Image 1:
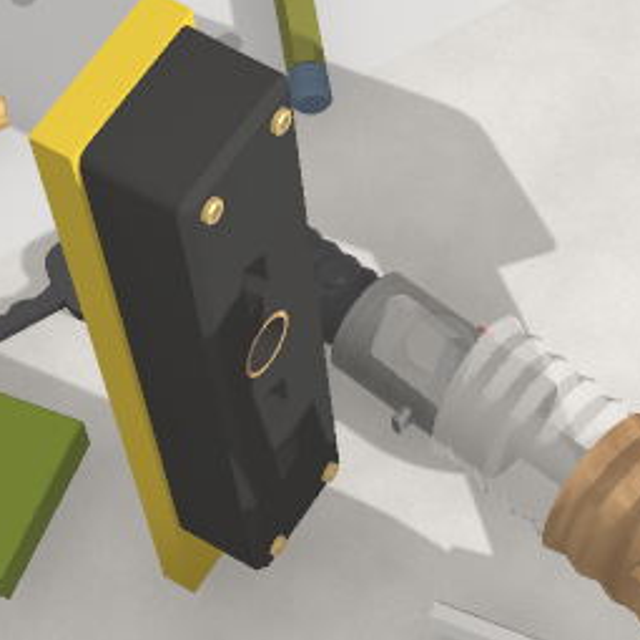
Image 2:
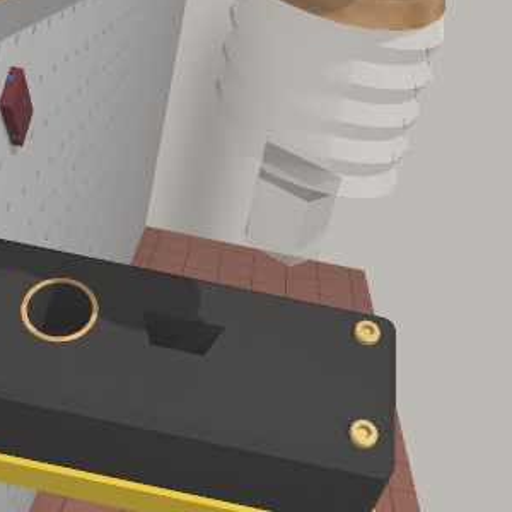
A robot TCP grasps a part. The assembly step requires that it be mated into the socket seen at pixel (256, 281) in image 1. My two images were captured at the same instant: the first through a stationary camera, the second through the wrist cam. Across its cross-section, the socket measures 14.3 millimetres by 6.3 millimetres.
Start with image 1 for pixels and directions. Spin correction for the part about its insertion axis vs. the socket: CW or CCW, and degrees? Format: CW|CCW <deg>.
CCW 26
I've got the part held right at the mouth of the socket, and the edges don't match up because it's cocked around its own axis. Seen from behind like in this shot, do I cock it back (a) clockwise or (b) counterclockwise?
b
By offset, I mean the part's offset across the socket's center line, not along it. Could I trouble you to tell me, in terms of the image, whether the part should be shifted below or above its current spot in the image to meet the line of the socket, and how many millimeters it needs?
Below, 4.7 mm
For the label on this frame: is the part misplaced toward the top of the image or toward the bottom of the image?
Top
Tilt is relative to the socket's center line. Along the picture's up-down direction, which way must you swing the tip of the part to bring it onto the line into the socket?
Downward
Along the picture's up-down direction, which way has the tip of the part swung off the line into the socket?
Upward
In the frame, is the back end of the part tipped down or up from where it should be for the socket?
down
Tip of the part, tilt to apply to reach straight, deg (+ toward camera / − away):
5°
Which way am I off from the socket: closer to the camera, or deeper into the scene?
Closer to the camera.
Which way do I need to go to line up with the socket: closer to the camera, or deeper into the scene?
Deeper into the scene.
